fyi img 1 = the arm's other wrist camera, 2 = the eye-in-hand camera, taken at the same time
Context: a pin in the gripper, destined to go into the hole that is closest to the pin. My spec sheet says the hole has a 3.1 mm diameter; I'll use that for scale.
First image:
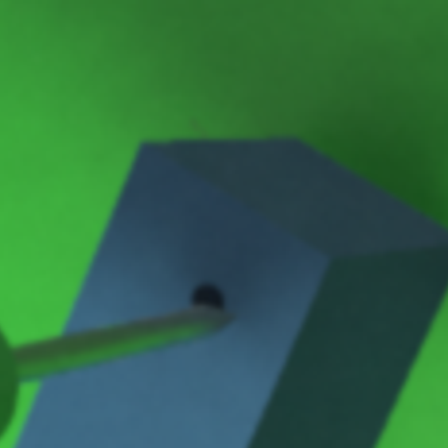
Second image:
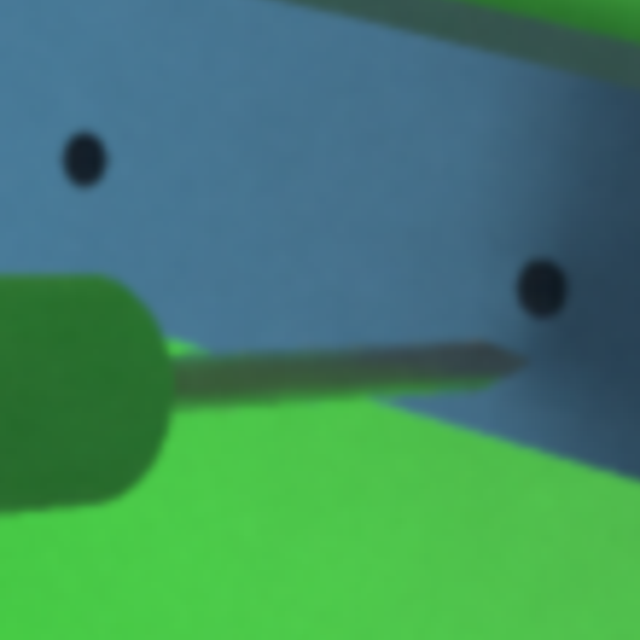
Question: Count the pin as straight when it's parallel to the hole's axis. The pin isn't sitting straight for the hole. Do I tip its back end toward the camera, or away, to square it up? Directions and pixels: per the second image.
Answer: Toward
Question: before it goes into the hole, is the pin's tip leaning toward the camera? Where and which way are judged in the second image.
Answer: yes
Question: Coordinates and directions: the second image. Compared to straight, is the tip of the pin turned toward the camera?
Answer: Yes
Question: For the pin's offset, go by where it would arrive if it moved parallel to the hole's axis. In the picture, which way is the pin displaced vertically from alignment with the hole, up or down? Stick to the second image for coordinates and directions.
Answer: Down
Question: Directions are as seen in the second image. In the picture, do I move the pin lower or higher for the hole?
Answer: Move it higher in the picture.
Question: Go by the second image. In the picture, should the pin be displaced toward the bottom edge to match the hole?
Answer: No
